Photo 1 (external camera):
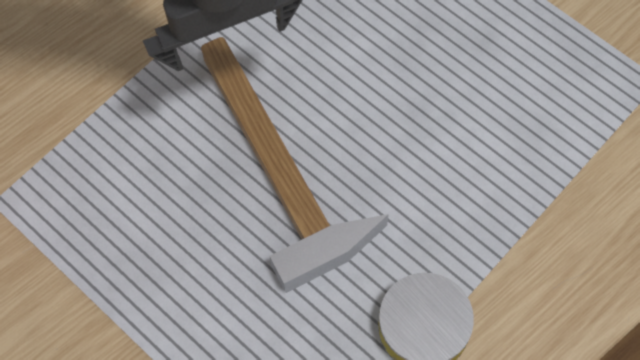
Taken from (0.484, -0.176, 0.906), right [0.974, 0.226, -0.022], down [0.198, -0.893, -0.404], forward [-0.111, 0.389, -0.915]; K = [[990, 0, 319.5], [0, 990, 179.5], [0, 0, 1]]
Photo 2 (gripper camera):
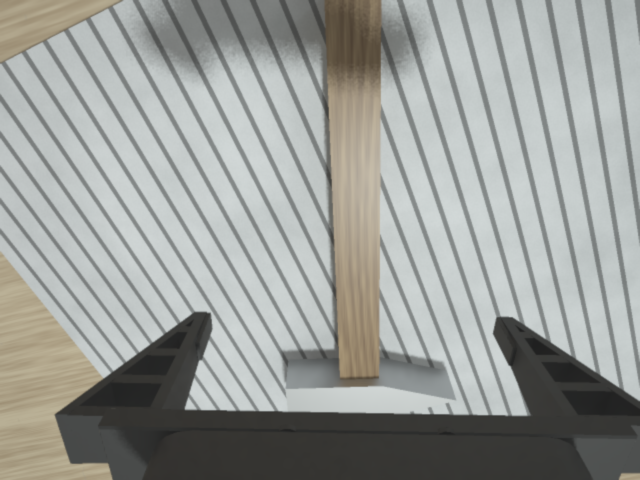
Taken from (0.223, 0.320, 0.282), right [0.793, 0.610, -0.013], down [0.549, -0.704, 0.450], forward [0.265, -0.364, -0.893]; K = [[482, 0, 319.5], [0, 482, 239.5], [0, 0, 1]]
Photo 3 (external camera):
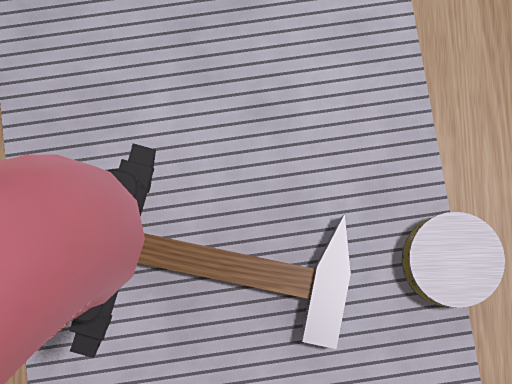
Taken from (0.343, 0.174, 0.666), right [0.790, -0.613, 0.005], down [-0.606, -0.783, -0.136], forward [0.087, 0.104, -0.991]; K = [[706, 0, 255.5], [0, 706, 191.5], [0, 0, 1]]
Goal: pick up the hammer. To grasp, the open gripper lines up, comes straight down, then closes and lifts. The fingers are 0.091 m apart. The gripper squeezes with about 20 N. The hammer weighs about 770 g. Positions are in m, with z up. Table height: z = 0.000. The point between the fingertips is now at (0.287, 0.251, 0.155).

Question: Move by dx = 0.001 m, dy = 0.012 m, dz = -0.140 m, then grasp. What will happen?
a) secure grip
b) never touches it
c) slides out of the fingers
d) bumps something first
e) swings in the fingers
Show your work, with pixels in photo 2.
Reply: Open fingertips: (277, 162) and (435, 164)
Their height above the table: 0.015 m
Way in: clear.
The fingers overlap it by 0.008 m from their tips.
Width at the pads: 0.027 m
Once gripped, the pads press on it head-on.
Weight: about 770 g
Center of mass: (353, 370), 0.154 m horizontally from the middle of where it's gripped
That's more twist than the pads can resist.
Answer: e

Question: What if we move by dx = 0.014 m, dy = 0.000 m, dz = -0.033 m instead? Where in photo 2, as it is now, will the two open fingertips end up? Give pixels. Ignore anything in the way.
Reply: (261, 288) and (493, 291)

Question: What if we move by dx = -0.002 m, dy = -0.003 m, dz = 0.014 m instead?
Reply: (191, 352) and (496, 357)

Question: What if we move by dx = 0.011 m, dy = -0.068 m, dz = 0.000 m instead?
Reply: (142, 449) and (381, 454)

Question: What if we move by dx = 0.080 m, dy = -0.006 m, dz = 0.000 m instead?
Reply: (386, 438) and (632, 442)

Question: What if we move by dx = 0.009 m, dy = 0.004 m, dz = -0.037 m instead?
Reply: (257, 270) and (489, 273)

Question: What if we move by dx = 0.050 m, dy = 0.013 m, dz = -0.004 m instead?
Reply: (356, 360) and (618, 364)
